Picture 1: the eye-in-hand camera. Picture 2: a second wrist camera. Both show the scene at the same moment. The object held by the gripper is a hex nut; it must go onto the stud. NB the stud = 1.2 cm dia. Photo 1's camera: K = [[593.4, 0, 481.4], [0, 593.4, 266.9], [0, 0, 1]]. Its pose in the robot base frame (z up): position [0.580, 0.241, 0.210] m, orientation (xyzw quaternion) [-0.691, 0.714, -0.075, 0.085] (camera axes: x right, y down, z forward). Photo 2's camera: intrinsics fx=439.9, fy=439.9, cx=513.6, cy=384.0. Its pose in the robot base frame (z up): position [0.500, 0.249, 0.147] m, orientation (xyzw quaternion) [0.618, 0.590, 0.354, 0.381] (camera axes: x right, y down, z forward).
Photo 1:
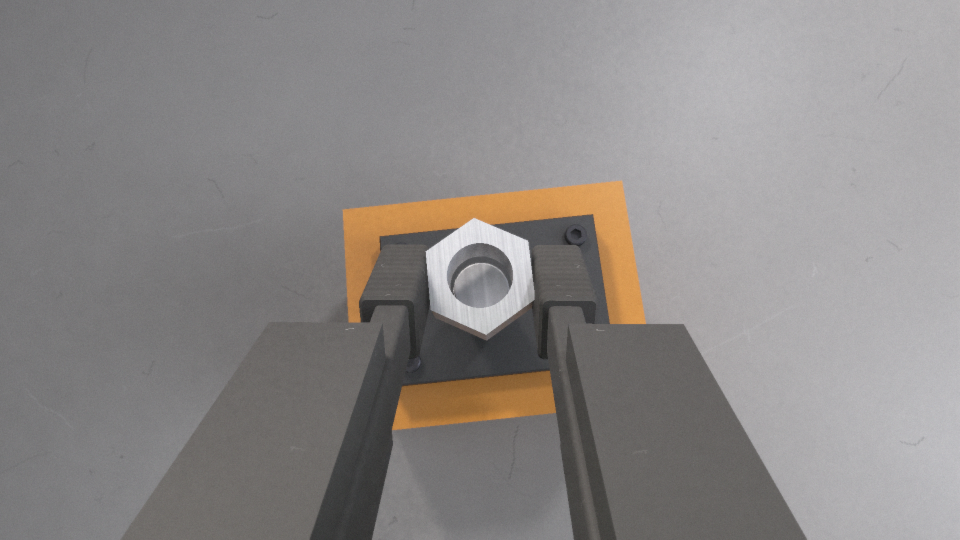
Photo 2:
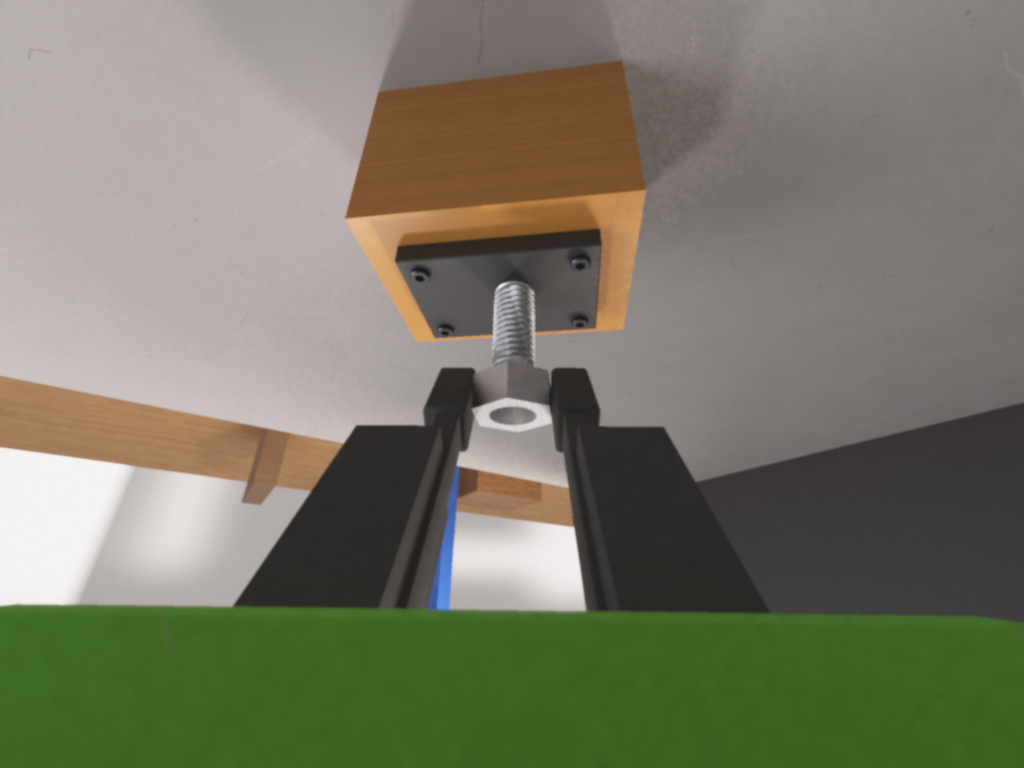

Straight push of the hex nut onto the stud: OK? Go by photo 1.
Yes. It's lined up and straight, so push it straight on.
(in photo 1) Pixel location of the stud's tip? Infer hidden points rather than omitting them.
[481, 289]
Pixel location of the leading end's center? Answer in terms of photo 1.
[480, 285]
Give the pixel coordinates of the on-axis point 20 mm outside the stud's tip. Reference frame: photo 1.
[479, 267]
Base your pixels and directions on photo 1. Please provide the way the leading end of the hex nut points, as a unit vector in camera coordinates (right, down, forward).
[0.02, 0.23, 0.97]
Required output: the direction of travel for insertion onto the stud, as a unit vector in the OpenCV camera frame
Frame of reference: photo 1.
[0.02, 0.23, 0.97]
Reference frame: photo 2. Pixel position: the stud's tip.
[513, 368]
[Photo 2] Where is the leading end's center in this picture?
[513, 381]
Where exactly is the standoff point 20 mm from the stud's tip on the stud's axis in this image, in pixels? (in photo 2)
[512, 438]
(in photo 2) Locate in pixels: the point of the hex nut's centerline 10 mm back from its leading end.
[512, 415]
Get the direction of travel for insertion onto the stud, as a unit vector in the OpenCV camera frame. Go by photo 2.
[0.01, -0.89, 0.46]
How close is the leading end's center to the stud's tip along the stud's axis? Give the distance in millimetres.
3.8 mm
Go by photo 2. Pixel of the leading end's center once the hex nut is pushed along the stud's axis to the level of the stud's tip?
[513, 368]
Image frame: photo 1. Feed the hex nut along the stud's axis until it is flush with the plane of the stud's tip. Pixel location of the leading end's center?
[481, 289]
